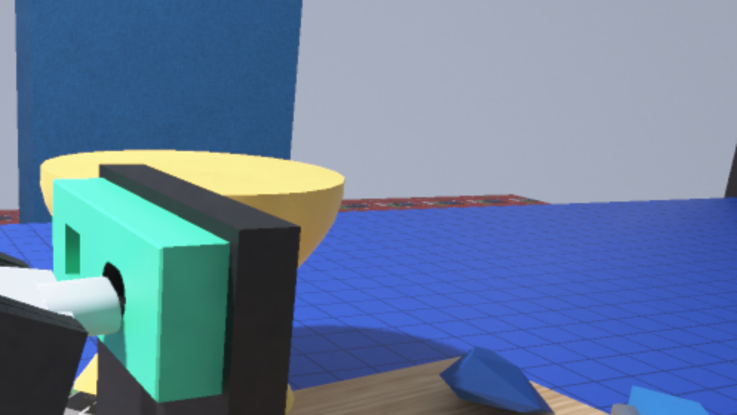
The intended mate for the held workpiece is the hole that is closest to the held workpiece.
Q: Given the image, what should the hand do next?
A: Tilt the held workpiece's rear end 2 degrees up in the image, pivoting on its tip. Roll it 18 degrees counterclockwise, as seen from its rear end. Move the held workpiece 1.8 mm up in the image and 0.6 mm towards the camera. Then push it straight in.
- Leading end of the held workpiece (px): [111, 304]
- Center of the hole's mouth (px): [113, 290]
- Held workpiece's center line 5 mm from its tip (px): [75, 308]
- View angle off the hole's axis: 72 degrees
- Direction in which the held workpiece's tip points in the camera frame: [0.91, -0.12, 0.39]
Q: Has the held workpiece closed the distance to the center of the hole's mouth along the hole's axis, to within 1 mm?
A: Yes
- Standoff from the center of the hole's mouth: 0.3 mm
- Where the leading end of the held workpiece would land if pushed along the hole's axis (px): [113, 303]
